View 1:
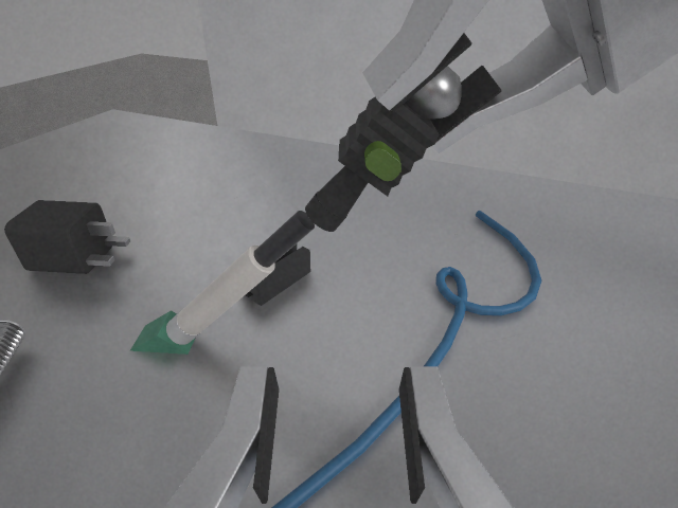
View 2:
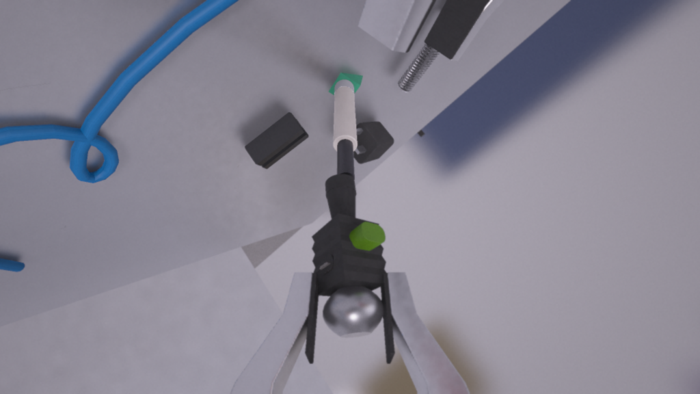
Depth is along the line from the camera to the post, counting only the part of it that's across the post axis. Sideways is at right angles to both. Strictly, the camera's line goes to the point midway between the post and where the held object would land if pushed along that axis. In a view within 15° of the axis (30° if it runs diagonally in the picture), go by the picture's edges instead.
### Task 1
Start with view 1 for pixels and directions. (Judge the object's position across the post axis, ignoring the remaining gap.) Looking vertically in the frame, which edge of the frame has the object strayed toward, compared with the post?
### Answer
The bottom edge
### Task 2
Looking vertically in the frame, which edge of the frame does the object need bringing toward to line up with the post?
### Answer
The top edge
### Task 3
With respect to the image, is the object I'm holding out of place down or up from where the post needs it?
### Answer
down
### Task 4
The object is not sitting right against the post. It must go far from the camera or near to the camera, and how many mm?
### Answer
Near to the camera, by 1.2 mm.
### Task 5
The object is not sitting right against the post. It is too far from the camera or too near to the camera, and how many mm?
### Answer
Too far from the camera, by 1.2 mm.
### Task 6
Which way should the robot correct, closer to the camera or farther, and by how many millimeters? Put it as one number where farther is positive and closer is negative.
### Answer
-1.2 mm
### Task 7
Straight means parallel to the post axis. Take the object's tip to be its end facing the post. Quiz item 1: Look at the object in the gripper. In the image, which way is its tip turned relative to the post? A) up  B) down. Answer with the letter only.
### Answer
B
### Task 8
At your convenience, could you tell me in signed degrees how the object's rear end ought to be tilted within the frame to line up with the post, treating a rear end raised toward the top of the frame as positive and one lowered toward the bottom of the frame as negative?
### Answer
-9°
